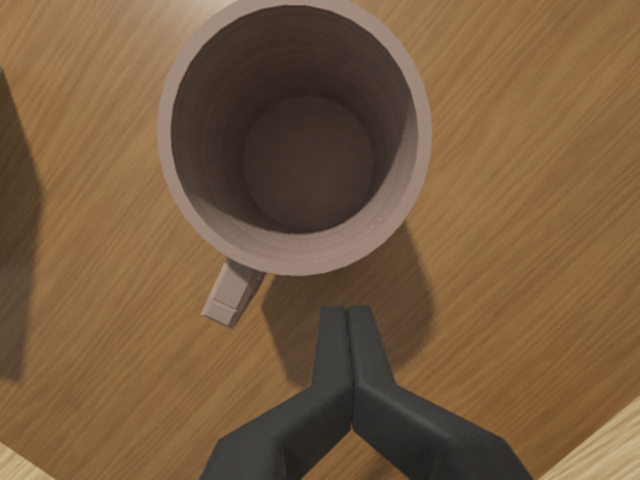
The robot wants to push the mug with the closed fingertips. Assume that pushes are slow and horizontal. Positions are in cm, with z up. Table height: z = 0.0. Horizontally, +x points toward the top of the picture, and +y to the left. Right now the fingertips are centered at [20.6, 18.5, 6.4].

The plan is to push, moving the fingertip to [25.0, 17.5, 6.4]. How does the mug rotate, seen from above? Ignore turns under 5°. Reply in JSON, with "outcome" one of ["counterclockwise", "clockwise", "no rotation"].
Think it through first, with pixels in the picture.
The push goes from [345, 329] to [377, 192].
In the picture, it goes mostly up.
The center of mass is at [297, 173]. Projected to the push's height, it's at [288, 167].
The push's line passes right of the center of mass.
Pushing up, right of the center of mass, turns it counterclockwise.
Answer: {"outcome": "counterclockwise"}

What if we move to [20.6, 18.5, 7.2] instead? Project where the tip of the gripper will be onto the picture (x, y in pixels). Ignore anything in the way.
[347, 341]

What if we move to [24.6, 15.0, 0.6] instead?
[407, 200]
